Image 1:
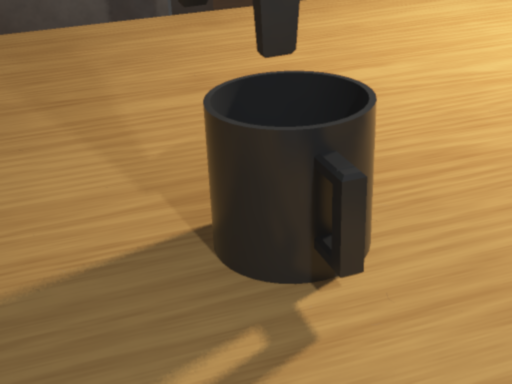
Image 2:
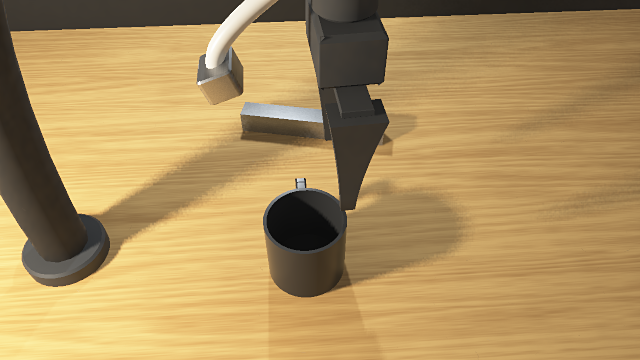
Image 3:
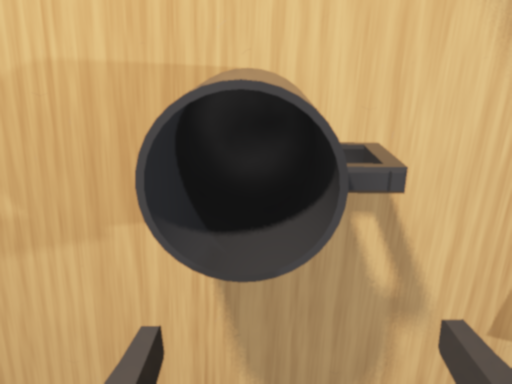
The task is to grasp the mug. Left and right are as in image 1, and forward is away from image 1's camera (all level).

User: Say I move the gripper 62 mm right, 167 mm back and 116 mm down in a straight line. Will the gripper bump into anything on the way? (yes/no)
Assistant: yes
